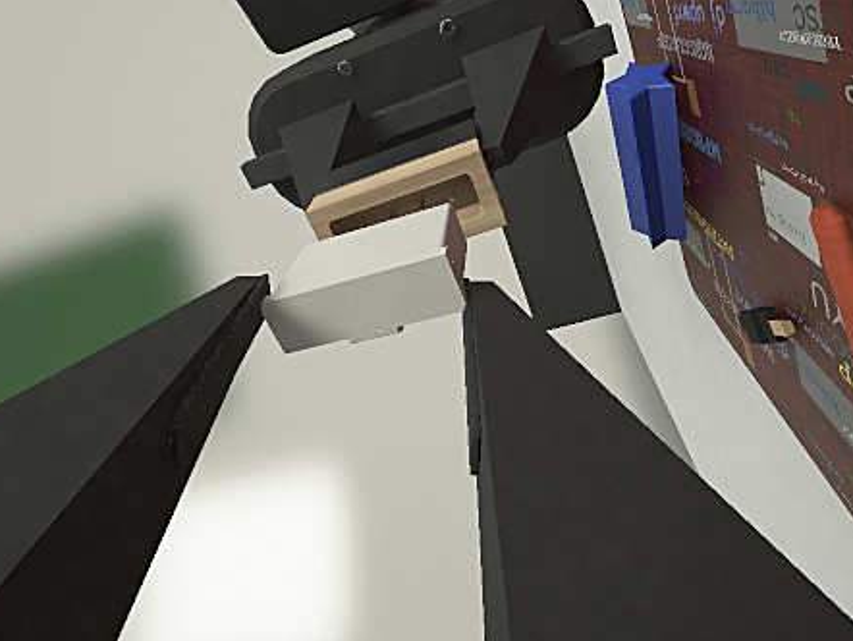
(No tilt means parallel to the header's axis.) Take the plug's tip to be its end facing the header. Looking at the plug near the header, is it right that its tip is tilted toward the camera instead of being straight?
Yes

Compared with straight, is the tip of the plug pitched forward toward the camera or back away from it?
The tip is pitched forward toward the camera.

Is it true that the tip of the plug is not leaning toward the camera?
No

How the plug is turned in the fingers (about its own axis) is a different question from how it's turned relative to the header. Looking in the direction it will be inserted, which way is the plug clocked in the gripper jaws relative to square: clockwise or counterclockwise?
Counterclockwise

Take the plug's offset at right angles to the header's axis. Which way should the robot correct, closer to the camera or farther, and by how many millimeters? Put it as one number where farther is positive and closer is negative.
-1.7 mm

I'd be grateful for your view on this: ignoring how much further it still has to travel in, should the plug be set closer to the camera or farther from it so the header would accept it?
closer

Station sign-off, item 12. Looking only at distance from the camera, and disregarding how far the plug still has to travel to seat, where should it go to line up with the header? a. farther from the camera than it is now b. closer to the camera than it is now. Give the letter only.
b

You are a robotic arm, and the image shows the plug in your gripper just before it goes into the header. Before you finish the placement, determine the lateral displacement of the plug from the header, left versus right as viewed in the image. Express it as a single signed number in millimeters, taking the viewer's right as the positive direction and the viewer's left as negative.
-2.7 mm

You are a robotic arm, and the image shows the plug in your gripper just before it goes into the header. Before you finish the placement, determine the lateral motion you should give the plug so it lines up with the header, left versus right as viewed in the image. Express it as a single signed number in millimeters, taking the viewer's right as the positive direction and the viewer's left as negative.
+2.7 mm

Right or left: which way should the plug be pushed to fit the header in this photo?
It should be pushed to the right.

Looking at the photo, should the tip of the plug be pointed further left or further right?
It should be pointed further left.
